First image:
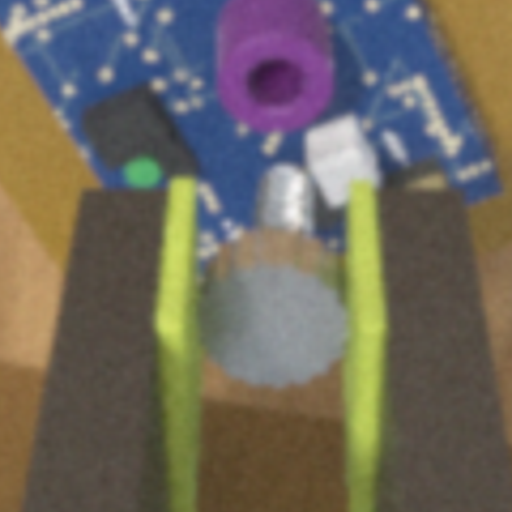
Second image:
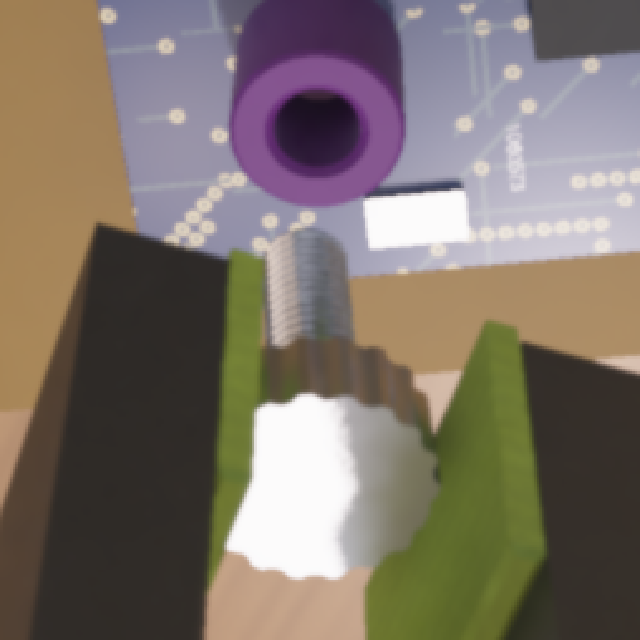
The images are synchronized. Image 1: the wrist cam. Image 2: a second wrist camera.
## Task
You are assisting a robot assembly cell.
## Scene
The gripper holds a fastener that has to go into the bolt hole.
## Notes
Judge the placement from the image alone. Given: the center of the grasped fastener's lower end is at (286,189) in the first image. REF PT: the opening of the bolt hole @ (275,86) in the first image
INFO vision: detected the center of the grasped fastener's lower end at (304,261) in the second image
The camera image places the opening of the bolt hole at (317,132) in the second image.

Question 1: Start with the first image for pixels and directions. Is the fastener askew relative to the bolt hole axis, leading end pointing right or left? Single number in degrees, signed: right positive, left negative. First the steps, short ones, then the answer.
Leading end at (286,189)
20 mm back along its center line: (273,302)
If it were straight, that would be at (291,314)
The difference has a component of 17.3 px left
At about 10.63 px/mm, that's 17.3 / 10.63 = 1.6 mm
Its tail end leans asin(1.6 / 20) = 5° that way, so its leading end points right
So: 5
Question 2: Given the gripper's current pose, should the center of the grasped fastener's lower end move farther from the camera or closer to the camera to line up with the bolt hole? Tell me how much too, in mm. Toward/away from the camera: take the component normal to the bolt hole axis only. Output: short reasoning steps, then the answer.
The first image: leading end at (286,189), bolt hole at (275,86)
The second image: leading end at (304,261), bolt hole at (317,132)
Let g be the gap along the axis, d the offset away from the first image's camera, and s the offset to the right in the first image
s ≈ 0.6 mm
In the first image it looks 10.8 mm out along the axis: 0.53 g + 0.85 d = 10.8
In the second image it looks 8.9 mm out along the axis: 0.45 g - 0.86 d - 0.23 s = 8.9
Solving: g = 20.2 mm, d = 0.1 mm
So: 0.1 mm closer
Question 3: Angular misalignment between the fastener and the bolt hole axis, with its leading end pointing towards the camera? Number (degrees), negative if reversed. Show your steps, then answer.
If it were straight, the fastener would be seen about 36° from end-on
It's seen about 32° from end-on
Its tail end leans 36 - 32 = 4° closer to the camera, so its leading end points farther from the camera
So: -4
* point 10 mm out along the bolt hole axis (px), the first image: (277,134)
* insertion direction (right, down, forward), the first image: [-0.02, -0.56, 0.83]
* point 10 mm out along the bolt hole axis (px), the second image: (315,194)
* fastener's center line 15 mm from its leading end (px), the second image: (314,398)
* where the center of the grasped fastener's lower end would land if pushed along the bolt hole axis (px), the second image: (309,129)
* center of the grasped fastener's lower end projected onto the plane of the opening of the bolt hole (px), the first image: (281,86)
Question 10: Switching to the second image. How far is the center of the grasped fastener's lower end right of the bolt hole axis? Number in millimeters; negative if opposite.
-0.6
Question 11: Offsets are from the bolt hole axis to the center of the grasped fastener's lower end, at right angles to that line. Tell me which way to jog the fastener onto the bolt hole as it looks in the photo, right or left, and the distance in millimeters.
Right, 0.6 millimeters
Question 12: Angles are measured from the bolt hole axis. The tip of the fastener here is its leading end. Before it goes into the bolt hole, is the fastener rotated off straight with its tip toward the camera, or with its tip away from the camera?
It's rotated with its tip toward the camera.
